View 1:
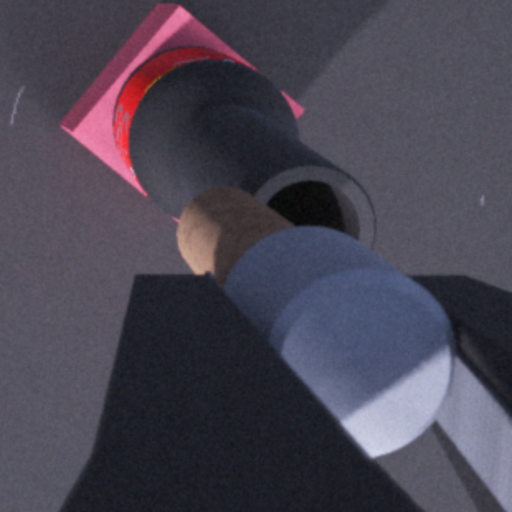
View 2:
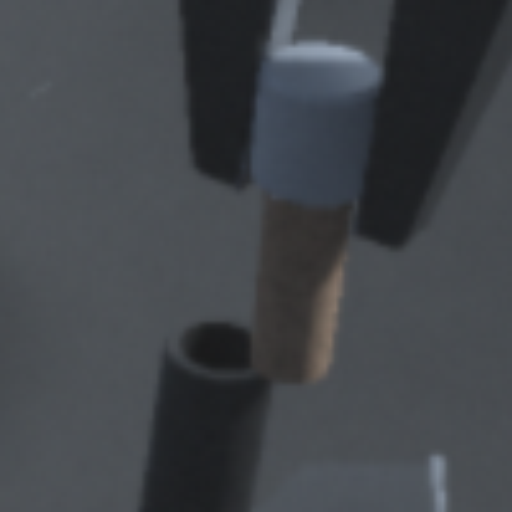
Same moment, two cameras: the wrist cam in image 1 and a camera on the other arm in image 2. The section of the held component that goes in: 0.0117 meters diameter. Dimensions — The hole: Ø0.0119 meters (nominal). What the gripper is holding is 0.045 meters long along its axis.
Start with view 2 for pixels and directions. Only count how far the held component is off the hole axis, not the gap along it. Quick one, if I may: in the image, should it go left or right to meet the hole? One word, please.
left
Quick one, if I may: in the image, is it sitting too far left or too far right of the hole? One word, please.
right
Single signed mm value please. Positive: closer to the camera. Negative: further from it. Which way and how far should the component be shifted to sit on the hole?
-4.1
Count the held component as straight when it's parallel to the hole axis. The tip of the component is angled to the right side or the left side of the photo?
It is angled to the right side.
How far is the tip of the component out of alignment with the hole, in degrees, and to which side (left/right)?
3 degrees, right
